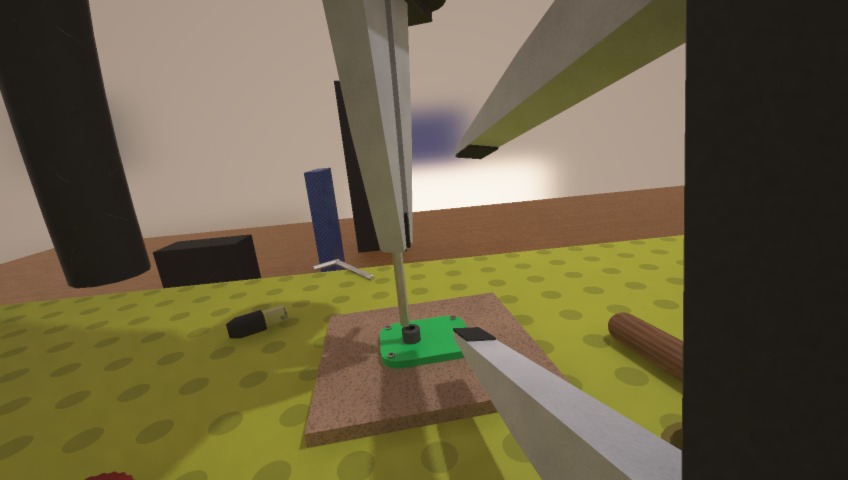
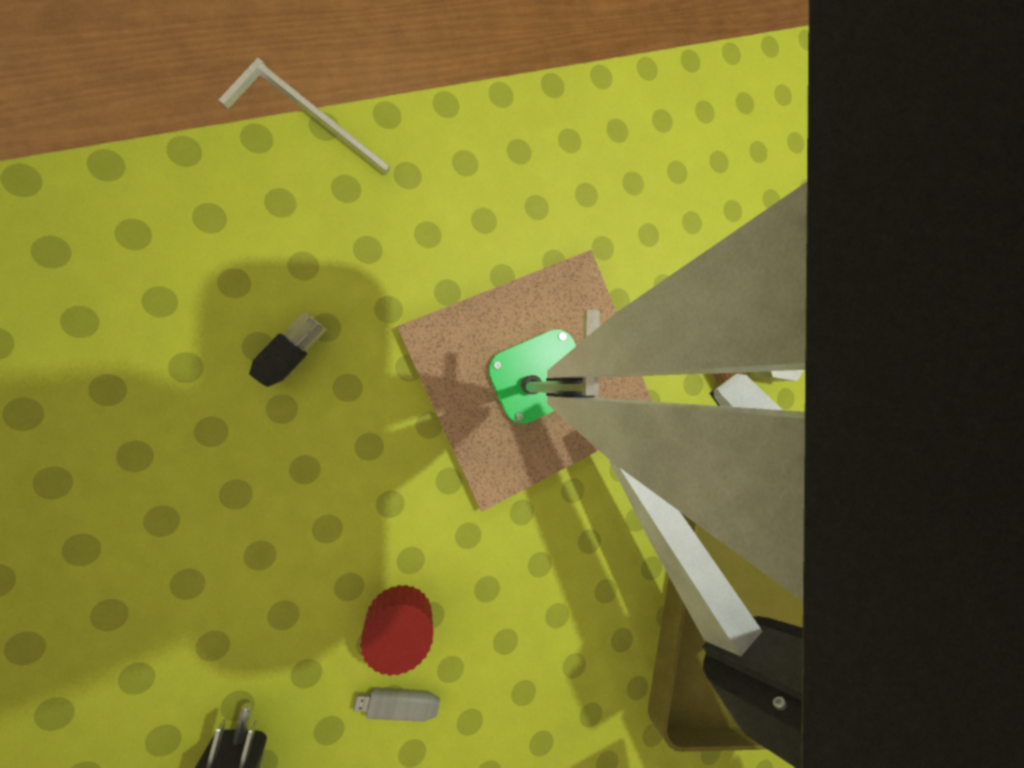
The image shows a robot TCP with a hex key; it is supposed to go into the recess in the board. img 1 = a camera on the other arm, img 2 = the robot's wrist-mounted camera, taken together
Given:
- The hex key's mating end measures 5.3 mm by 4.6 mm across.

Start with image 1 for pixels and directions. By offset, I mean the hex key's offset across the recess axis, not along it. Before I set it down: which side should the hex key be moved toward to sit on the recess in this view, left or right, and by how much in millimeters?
Right, 2.8 millimeters

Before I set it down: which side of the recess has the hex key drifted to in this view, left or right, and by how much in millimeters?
Left, 2.8 millimeters
